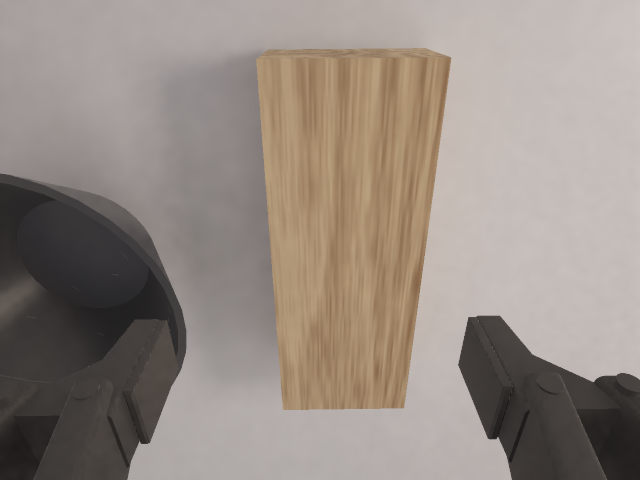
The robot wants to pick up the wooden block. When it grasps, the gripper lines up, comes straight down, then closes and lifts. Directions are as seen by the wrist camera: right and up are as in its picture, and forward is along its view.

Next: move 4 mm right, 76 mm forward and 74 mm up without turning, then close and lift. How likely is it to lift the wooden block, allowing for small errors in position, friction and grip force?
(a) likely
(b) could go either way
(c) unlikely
c

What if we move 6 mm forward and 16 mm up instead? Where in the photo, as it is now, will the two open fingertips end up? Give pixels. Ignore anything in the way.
(181, 278) and (455, 275)

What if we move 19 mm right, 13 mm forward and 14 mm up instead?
(258, 283) and (515, 280)

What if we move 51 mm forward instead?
(222, 309) and (415, 307)

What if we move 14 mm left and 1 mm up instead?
(119, 339) and (408, 336)

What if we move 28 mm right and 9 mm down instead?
(284, 379) and (572, 376)

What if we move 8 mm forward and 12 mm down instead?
(183, 381) and (452, 378)
